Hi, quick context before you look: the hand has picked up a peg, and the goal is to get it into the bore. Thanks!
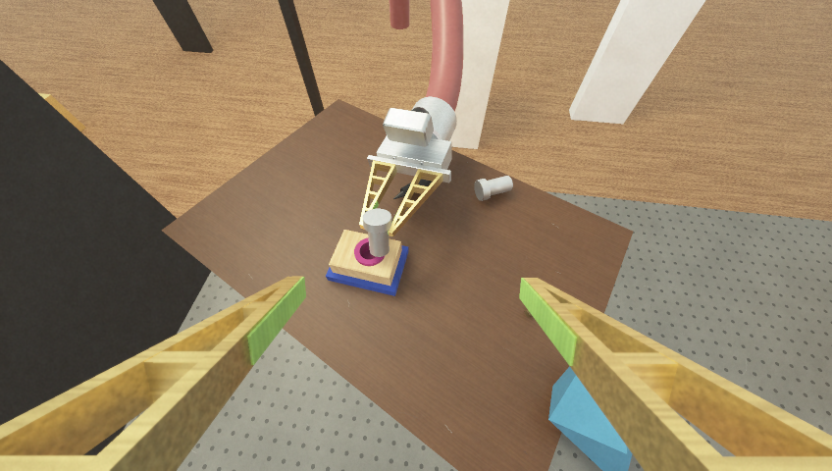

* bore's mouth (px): (369, 250)
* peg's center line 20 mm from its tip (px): (378, 237)
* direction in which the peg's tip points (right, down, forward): [-0.02, 0.78, 0.62]
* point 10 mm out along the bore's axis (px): (368, 245)
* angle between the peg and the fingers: 71 deg
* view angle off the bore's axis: 31 deg
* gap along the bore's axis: 4.8 mm
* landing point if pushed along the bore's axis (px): (380, 253)
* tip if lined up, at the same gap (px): (369, 248)
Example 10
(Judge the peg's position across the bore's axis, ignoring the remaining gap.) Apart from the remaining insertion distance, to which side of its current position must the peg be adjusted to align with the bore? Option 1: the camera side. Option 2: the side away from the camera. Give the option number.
2
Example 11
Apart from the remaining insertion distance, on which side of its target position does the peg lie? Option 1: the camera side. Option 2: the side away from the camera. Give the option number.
1
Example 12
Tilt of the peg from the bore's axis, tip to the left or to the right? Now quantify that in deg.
6 deg left
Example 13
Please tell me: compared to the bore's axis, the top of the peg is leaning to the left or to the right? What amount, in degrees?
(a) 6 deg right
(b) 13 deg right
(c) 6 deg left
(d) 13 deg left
a
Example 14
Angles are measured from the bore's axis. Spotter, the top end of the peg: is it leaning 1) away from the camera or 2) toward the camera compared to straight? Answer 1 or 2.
1
